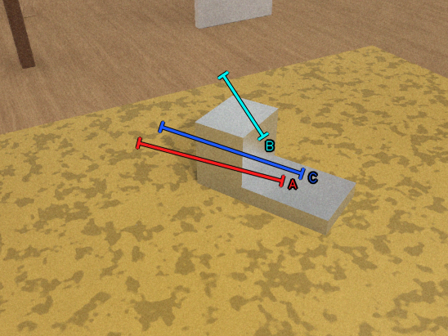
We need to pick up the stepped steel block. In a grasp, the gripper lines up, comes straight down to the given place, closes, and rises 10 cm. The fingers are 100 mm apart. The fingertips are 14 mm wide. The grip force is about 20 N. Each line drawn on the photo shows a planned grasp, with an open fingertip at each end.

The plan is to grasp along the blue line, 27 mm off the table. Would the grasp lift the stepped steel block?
Yes
